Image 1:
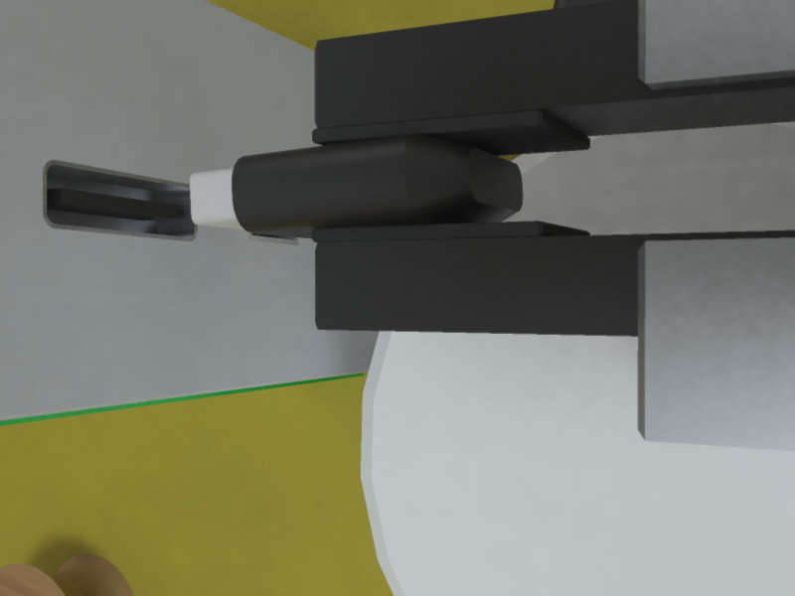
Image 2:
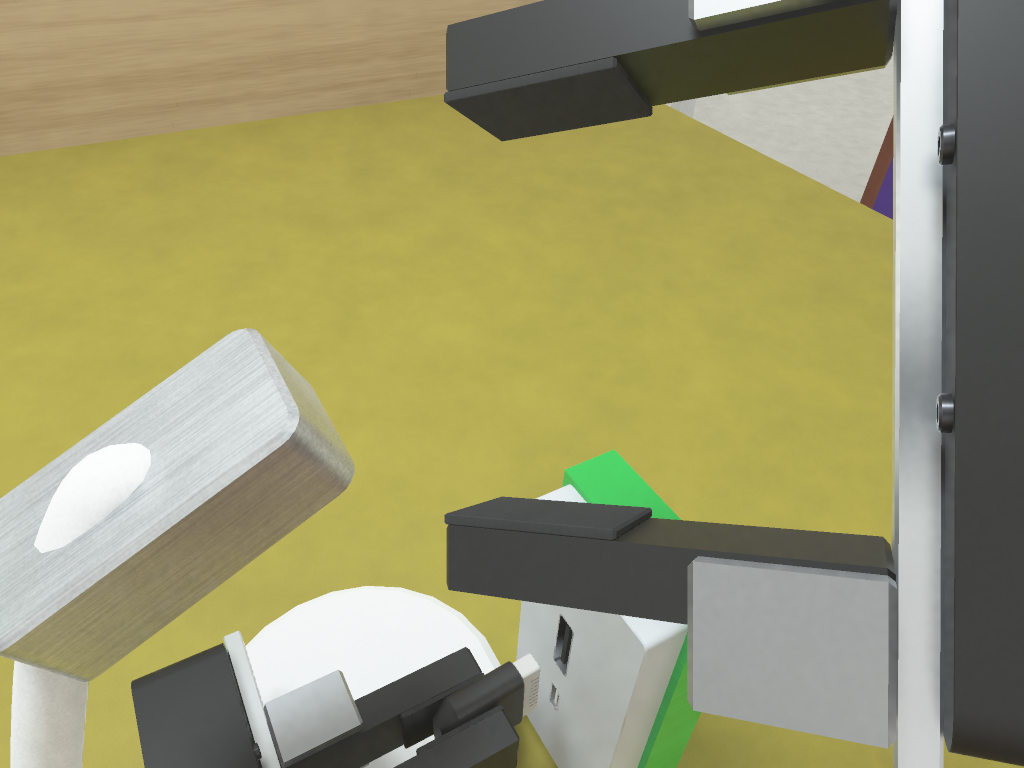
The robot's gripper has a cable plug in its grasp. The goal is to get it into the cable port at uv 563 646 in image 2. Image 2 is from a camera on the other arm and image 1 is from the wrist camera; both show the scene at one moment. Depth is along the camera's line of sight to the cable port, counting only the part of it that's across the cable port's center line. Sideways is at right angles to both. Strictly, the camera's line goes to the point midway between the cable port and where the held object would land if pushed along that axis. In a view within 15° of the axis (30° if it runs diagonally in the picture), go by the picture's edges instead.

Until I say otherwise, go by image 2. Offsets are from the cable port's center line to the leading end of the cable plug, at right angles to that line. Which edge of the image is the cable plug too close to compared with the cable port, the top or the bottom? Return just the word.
bottom
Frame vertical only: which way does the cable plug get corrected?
Toward the top
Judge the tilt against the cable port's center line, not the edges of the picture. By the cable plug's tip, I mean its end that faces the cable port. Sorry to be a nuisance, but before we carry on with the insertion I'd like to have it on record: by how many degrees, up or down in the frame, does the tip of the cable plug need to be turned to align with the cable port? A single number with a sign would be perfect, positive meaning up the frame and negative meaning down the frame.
-2°
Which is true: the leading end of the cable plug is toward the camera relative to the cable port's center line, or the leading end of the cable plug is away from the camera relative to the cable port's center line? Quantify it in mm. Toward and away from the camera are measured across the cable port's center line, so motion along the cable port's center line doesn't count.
12 mm away
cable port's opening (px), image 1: (128, 204)
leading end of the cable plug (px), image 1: (251, 206)
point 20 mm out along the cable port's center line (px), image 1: (244, 196)
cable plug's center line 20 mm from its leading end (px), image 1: (370, 194)
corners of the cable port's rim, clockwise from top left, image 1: (46, 162), (194, 189), (194, 238), (46, 223)
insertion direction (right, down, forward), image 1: [-0.90, 0.01, 0.44]
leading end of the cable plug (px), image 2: (533, 681)
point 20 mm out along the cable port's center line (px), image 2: (514, 671)
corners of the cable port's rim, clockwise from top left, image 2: (560, 614), (573, 631), (565, 676), (553, 659)
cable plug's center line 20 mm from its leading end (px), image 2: (486, 709)
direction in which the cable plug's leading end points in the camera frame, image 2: [0.84, -0.33, 0.42]
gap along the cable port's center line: 12 mm
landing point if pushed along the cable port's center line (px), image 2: (560, 666)
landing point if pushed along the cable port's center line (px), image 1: (188, 210)
